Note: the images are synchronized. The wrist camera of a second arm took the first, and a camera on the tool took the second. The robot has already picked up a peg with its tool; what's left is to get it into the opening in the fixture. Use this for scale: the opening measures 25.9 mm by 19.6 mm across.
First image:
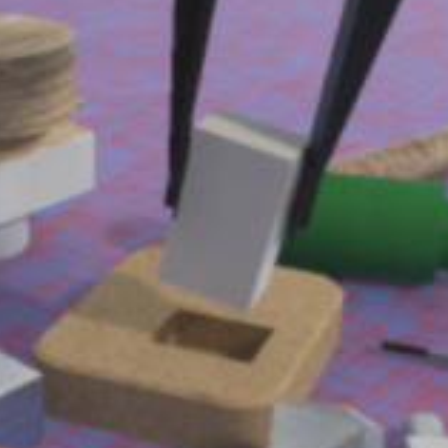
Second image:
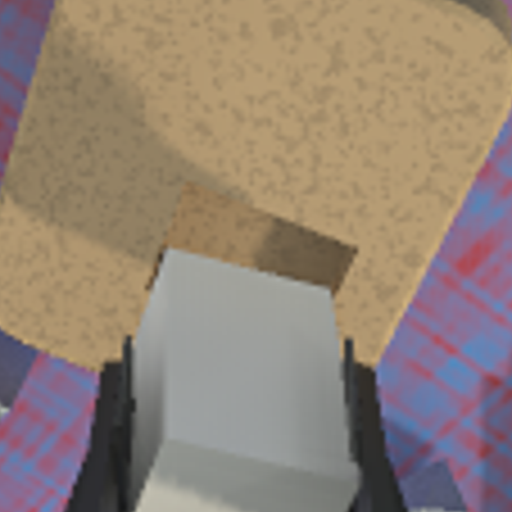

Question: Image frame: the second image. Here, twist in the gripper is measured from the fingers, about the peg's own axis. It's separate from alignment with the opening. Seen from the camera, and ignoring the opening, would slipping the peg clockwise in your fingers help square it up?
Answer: No

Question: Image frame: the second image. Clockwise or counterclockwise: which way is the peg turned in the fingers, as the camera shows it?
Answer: clockwise

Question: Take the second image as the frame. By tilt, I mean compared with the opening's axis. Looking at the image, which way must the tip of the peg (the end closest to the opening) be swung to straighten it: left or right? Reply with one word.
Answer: right

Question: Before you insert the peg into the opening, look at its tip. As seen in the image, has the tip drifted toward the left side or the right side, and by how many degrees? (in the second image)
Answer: The left side, 11 degrees

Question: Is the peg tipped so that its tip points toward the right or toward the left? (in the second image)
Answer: Its tip points toward the left.
